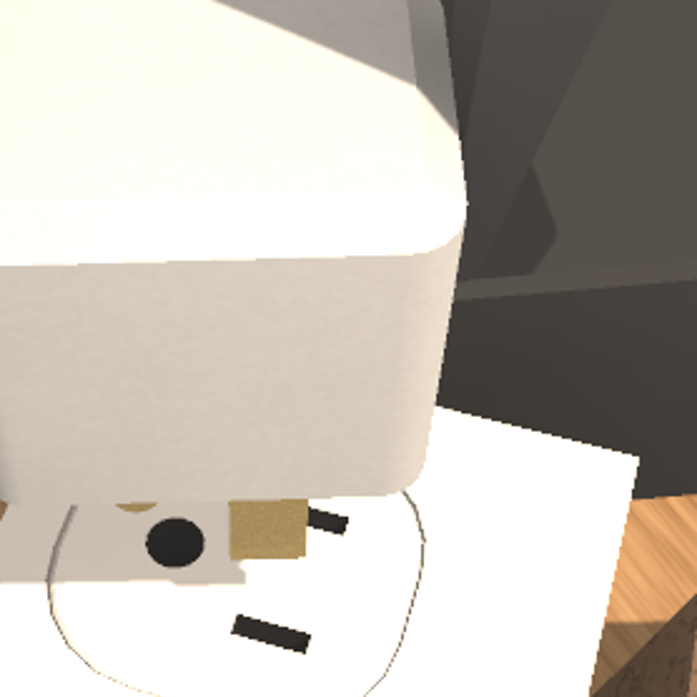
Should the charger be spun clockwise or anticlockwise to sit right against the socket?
clockwise
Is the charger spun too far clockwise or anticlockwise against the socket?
anticlockwise
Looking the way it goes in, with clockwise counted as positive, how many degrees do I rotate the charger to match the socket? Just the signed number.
+19
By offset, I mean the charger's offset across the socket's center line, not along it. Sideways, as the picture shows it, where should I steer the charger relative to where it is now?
Further right
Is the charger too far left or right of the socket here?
left
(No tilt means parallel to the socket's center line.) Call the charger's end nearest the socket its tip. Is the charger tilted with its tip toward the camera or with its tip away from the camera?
It's tilted 2° with its tip away from the camera.
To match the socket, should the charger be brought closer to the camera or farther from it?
Closer
